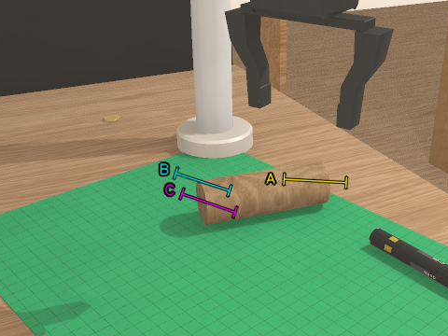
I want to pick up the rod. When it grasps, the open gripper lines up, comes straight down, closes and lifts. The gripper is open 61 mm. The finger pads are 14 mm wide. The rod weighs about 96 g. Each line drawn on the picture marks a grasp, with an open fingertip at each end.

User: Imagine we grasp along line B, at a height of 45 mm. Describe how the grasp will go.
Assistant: The fingers miss it, and close on air.
